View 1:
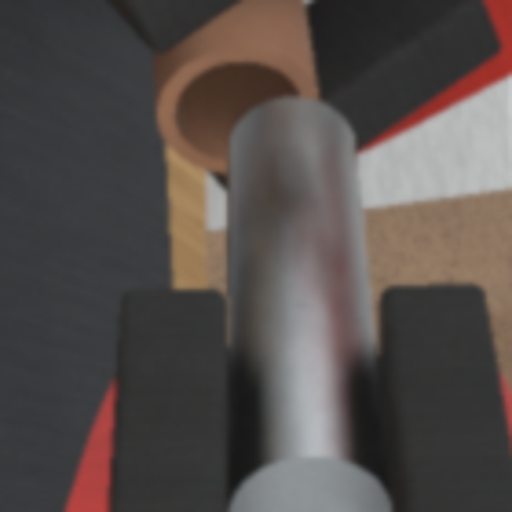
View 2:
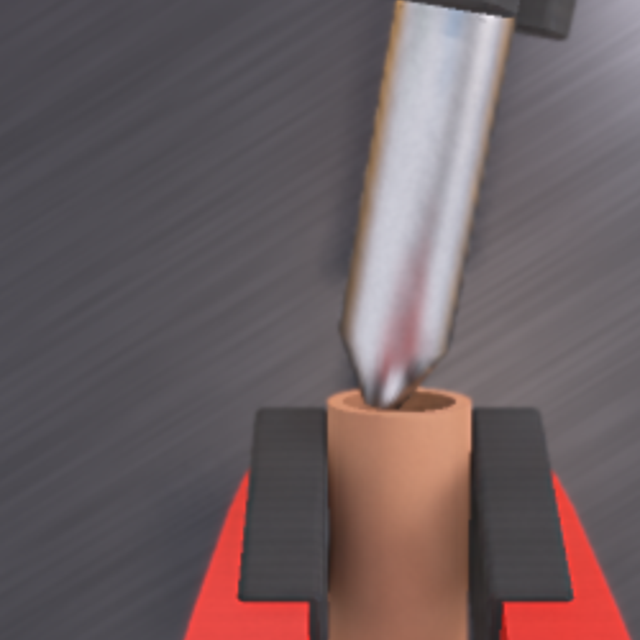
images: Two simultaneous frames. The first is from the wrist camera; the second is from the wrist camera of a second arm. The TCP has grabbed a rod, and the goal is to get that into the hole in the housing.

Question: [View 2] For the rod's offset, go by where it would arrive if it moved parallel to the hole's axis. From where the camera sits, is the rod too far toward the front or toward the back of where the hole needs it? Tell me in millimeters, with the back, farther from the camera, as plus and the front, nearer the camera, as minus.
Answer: -5 mm
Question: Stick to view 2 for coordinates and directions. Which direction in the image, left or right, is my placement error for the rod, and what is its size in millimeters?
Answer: Left, 2 mm
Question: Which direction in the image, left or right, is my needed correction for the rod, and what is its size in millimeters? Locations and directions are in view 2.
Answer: Right, 2 mm
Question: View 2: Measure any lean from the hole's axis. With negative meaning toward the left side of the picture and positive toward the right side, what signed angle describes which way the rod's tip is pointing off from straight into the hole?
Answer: -10°
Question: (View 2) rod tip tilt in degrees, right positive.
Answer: -10
